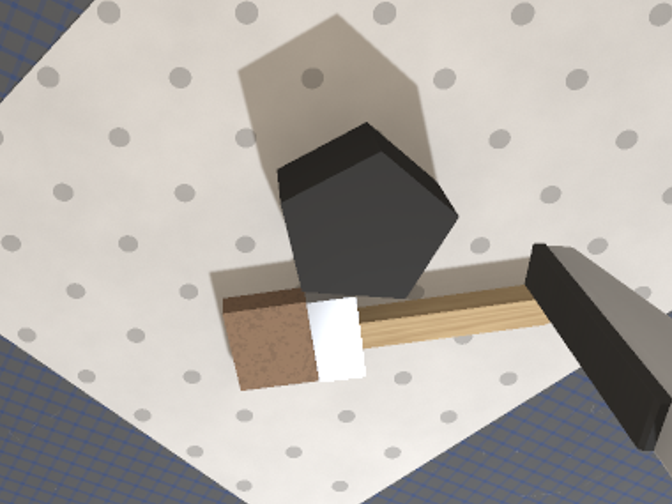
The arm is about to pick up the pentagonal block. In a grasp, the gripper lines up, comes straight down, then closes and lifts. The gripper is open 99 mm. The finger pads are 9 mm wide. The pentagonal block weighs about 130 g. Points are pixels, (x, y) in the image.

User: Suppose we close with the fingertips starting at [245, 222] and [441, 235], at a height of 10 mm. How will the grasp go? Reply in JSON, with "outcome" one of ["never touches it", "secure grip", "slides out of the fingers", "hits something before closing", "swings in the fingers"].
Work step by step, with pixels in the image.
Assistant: Way in: clear.
The fingers overlap it by 22 mm from their tips.
Width at the pads: 66 mm
Once gripped, the pads press on it about 20° from head-on.
Weight: about 130 g
Center of mass: [359, 215], 13 mm horizontally from the middle of where it's gripped
The pads can hold that.
Answer: {"outcome": "secure grip"}
